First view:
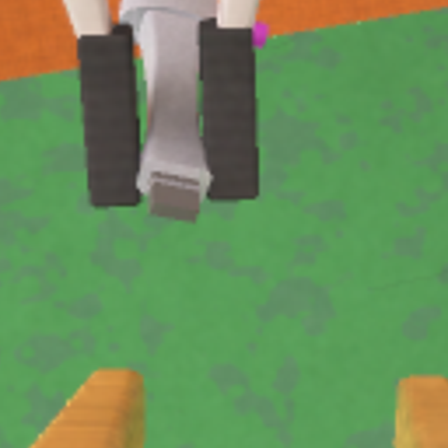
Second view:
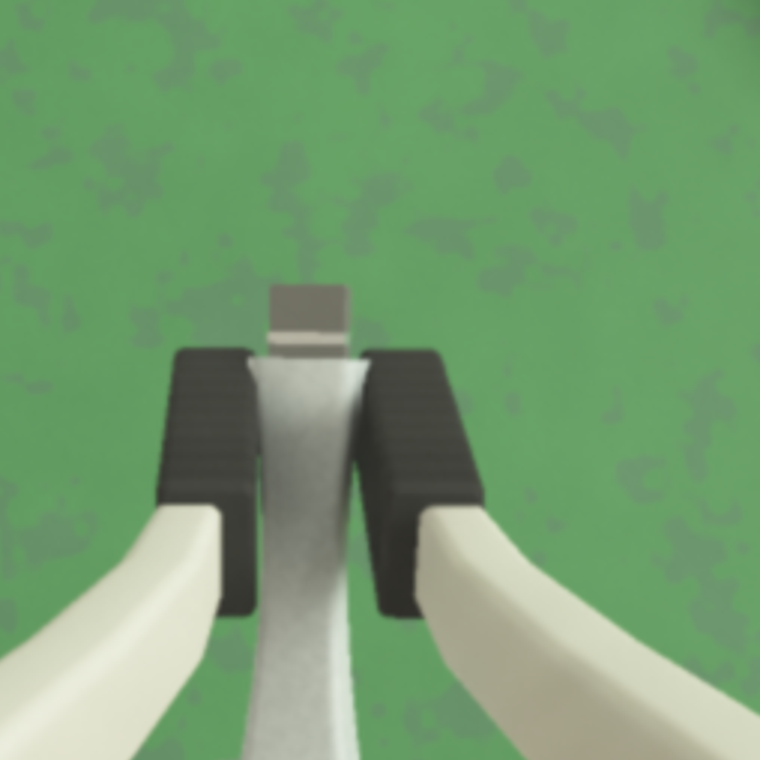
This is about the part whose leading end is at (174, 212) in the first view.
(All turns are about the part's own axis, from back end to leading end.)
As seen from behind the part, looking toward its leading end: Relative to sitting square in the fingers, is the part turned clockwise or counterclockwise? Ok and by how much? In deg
Counterclockwise, 17.9°

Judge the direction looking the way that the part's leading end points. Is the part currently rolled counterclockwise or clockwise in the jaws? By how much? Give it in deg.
Counterclockwise, 17.9°

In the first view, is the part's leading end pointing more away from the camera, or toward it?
Toward

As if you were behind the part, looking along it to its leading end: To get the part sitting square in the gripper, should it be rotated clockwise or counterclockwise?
Clockwise

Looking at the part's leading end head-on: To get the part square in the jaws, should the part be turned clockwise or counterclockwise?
Counterclockwise
